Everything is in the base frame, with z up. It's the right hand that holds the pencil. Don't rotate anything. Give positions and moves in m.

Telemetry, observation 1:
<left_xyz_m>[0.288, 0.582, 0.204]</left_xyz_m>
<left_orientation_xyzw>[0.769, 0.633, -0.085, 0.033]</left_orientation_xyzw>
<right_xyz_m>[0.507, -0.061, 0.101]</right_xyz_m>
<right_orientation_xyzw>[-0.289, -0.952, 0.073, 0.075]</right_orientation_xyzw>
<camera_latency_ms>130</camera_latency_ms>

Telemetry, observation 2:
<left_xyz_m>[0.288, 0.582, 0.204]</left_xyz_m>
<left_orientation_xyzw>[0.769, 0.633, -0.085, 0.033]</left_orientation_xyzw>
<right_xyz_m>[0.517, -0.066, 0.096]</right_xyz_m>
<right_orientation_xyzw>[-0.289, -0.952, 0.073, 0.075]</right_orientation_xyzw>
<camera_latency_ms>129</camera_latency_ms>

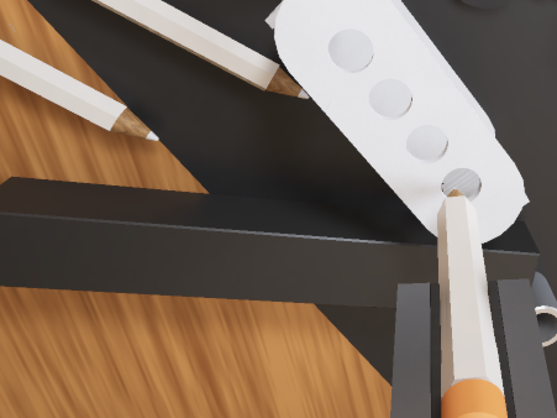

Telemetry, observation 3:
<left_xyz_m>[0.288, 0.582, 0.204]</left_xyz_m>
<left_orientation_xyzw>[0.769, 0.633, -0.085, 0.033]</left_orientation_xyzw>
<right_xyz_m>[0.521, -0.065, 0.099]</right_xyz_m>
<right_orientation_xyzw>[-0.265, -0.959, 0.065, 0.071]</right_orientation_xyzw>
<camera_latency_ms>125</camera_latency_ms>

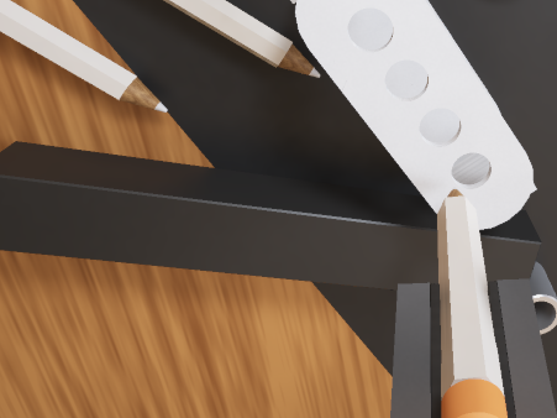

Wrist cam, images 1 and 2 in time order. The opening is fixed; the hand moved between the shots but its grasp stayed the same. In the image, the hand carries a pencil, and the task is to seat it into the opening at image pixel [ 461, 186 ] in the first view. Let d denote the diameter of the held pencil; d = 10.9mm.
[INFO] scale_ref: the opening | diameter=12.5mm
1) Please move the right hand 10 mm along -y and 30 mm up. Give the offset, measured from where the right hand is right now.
[0.000, -0.010, 0.030]
